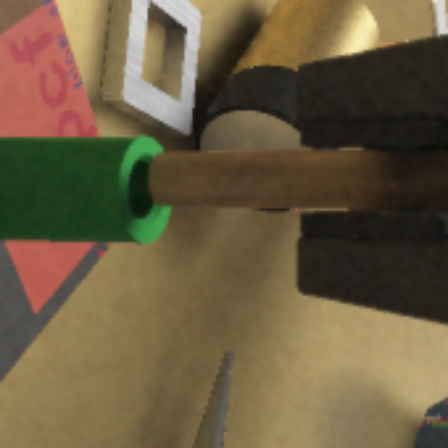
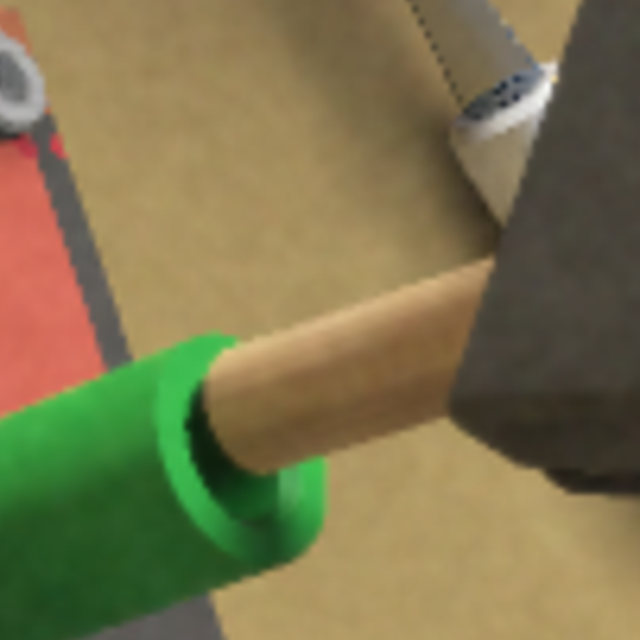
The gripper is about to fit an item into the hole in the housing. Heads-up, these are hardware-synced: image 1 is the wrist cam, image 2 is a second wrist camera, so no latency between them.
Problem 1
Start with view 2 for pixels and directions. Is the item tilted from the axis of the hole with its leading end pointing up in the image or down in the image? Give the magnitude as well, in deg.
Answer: Up, 2.7°
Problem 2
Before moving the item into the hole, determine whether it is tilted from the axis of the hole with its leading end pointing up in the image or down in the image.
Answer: Up
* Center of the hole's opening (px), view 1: [147, 189]
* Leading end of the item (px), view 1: [164, 179]
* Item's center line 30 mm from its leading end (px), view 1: [441, 179]
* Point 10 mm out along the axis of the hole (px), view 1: [238, 190]
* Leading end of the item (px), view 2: [252, 410]
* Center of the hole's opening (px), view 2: [245, 449]
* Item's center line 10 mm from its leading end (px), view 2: [430, 351]
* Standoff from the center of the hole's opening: 1 mm
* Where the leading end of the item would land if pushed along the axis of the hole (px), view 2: [229, 419]
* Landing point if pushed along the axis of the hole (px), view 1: [152, 179]
